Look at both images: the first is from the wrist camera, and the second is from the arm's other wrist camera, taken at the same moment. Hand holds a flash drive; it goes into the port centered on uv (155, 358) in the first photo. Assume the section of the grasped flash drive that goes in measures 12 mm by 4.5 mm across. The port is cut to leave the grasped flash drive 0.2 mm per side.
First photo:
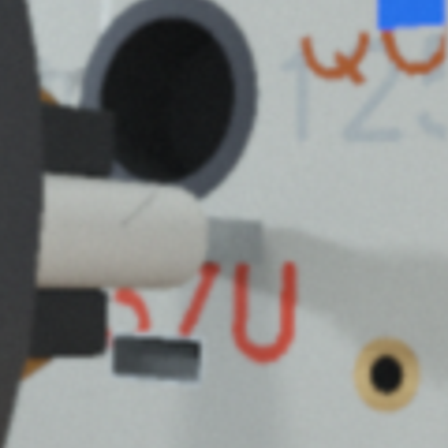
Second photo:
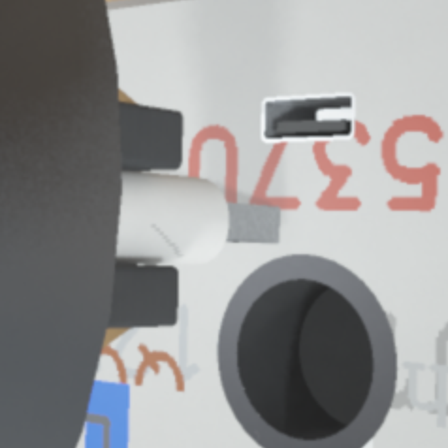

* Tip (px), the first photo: x=216, y=241
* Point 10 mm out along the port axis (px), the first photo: x=99, y=360
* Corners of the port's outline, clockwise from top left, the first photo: x=113, y=333, x=202, y=339, x=200, y=383, x=111, y=375
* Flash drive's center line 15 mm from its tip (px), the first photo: x=131, y=236
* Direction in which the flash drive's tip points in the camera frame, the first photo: [0.69, 0.07, 0.72]
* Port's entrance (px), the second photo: x=307, y=118
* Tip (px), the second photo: x=240, y=224
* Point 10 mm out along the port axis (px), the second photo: x=259, y=110
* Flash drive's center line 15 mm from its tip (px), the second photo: x=163, y=220
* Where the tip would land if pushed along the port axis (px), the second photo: x=246, y=224
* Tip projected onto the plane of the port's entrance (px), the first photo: x=223, y=242

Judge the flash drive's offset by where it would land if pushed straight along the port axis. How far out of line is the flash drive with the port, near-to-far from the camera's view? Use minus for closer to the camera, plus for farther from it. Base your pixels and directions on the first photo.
-8.9 mm

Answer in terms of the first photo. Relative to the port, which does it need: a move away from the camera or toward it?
away

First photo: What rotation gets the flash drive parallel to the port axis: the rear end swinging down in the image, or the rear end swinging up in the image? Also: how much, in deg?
0°

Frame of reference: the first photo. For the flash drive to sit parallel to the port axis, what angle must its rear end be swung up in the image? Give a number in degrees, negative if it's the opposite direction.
0

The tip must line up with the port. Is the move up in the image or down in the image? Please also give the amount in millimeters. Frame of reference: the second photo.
13.8 mm up
